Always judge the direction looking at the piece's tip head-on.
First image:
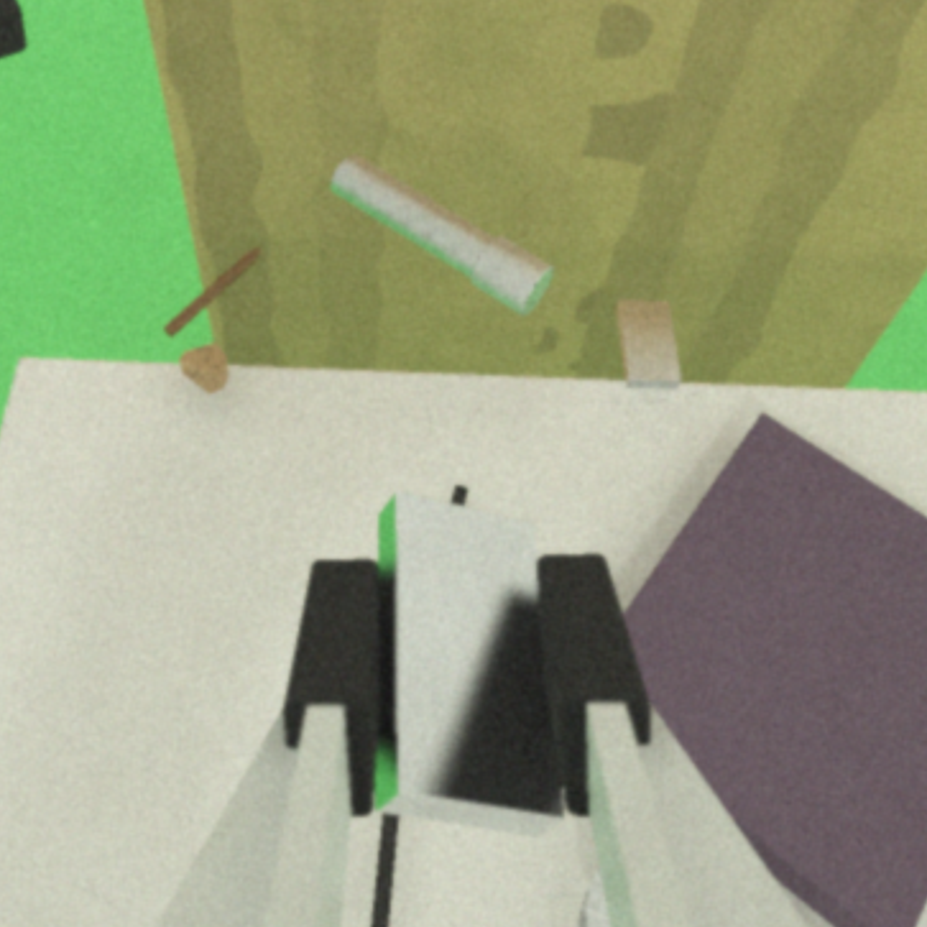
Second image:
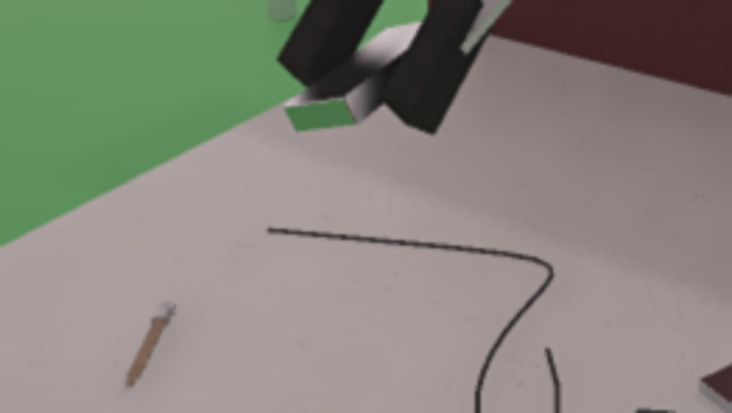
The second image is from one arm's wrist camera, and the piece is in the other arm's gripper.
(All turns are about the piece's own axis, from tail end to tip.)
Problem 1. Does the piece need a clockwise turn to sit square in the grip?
Yes
